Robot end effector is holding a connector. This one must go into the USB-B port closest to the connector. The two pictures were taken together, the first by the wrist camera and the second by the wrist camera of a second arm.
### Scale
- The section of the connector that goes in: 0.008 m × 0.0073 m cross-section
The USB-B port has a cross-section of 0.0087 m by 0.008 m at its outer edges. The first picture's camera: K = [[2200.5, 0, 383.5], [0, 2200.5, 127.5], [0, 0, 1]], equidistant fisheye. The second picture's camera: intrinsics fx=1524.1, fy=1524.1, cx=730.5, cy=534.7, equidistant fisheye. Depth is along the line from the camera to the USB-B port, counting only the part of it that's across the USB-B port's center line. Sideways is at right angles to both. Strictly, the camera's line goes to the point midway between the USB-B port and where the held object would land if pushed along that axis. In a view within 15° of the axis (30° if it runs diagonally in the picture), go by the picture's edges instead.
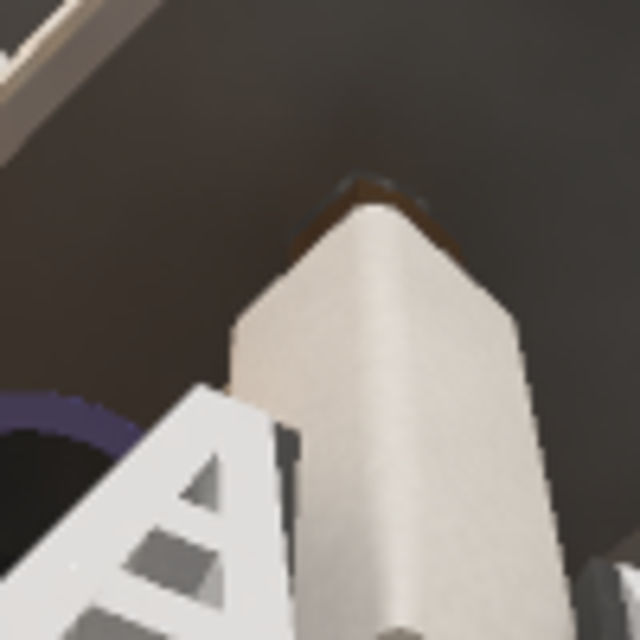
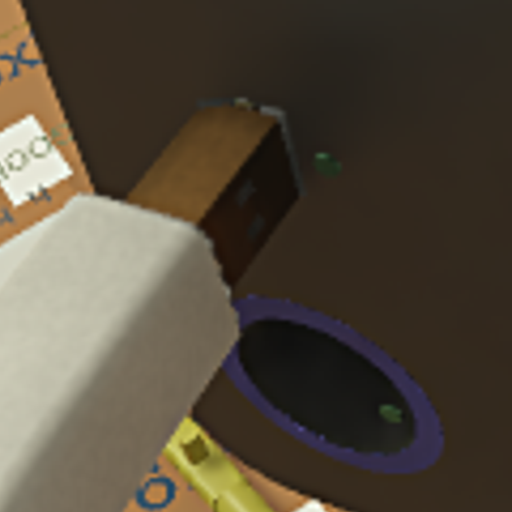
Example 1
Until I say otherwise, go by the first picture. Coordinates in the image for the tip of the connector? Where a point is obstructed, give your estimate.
(368, 247)

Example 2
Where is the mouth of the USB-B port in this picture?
(368, 245)

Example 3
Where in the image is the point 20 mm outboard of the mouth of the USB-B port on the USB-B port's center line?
(376, 394)

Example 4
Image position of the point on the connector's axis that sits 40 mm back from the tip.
(390, 604)

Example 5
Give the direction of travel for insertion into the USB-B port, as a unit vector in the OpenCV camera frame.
[-0.03, -0.33, 0.94]

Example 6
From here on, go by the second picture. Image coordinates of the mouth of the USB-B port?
(250, 142)

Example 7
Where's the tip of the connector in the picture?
(249, 144)

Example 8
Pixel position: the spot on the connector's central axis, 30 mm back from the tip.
(13, 468)

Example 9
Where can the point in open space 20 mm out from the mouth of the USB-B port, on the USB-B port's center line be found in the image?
(96, 347)

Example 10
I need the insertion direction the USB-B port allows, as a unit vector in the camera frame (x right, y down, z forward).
[0.35, -0.80, 0.49]

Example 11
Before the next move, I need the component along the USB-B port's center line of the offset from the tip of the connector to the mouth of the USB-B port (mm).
0.2 mm

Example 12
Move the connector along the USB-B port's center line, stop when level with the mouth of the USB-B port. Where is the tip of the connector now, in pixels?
(250, 143)

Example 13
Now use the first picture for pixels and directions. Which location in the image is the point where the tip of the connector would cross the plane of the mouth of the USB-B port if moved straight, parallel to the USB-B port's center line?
(368, 246)

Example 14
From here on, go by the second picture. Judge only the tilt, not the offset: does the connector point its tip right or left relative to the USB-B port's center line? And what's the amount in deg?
0 deg

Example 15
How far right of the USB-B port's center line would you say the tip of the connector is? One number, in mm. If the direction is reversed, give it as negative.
0.0
